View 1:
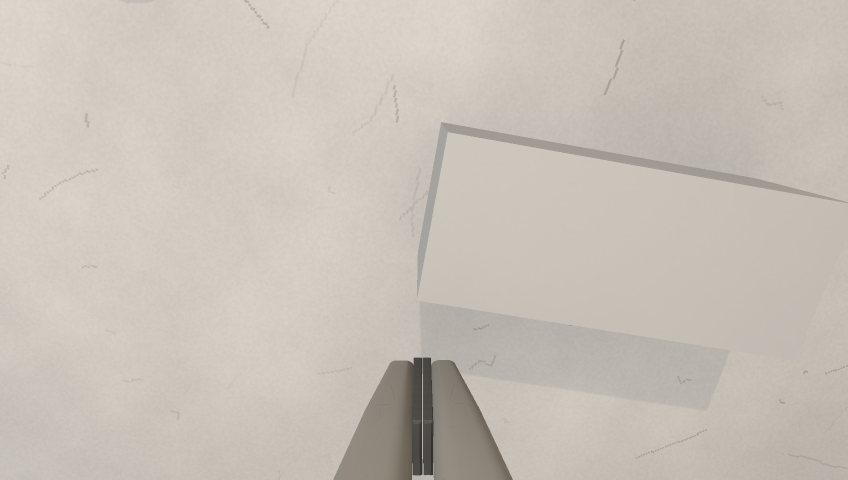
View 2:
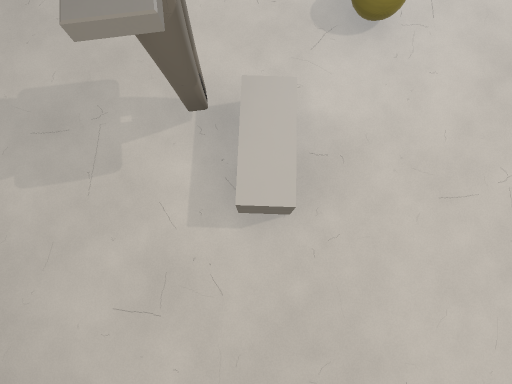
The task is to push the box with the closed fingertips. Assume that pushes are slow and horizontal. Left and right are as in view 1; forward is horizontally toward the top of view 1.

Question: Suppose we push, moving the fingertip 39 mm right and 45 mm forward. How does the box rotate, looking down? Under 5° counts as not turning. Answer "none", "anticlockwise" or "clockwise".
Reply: clockwise
